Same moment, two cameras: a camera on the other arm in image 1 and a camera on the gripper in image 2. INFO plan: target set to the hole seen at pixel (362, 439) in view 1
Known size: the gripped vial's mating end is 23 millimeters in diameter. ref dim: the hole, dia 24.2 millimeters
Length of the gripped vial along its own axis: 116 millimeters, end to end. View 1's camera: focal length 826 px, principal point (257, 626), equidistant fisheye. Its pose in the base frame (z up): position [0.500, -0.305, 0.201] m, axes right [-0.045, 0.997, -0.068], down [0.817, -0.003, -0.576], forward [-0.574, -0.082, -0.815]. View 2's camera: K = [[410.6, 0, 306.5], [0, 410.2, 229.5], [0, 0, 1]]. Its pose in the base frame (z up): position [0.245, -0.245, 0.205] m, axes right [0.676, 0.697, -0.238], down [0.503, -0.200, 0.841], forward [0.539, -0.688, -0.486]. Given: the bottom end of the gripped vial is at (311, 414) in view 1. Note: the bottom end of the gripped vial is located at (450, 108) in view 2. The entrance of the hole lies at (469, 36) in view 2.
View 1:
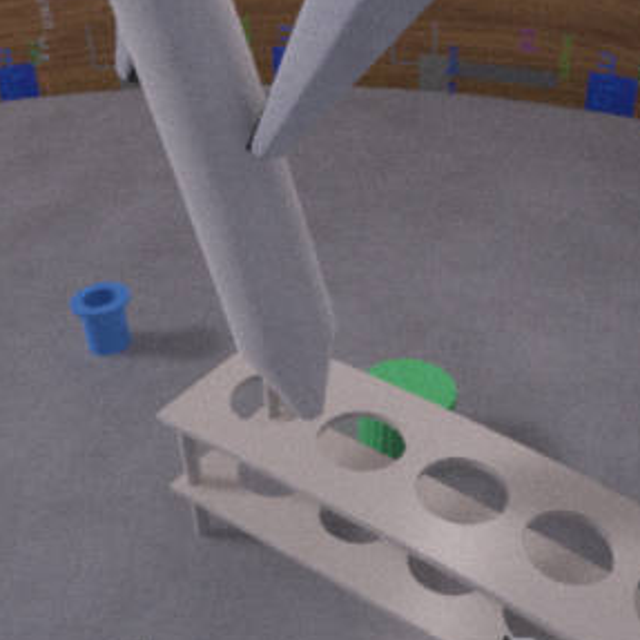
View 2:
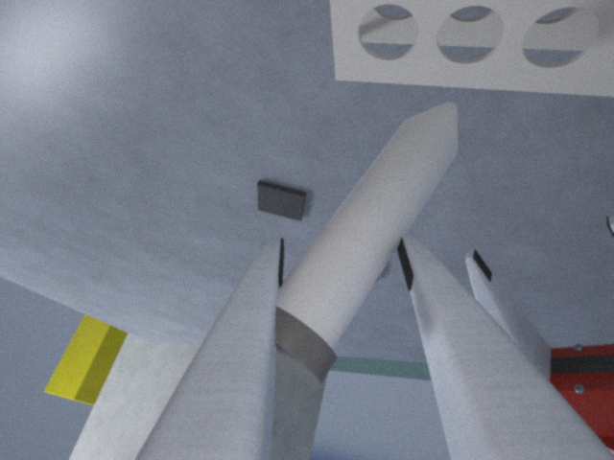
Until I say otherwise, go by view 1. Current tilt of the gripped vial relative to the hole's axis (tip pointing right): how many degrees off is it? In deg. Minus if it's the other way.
15
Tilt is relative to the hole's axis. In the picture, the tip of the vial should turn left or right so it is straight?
left
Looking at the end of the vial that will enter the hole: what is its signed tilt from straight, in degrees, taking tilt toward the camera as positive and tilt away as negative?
14°
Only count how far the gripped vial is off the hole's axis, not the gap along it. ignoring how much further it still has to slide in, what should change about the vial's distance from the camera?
make it farther
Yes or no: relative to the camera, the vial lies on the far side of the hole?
No
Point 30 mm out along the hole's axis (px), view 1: (364, 349)
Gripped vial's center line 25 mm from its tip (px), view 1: (281, 320)
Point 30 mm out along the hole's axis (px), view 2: (465, 89)
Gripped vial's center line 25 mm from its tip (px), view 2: (422, 148)
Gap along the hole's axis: 20 mm
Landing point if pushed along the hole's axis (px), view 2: (453, 75)
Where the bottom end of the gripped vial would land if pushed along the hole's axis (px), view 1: (313, 473)
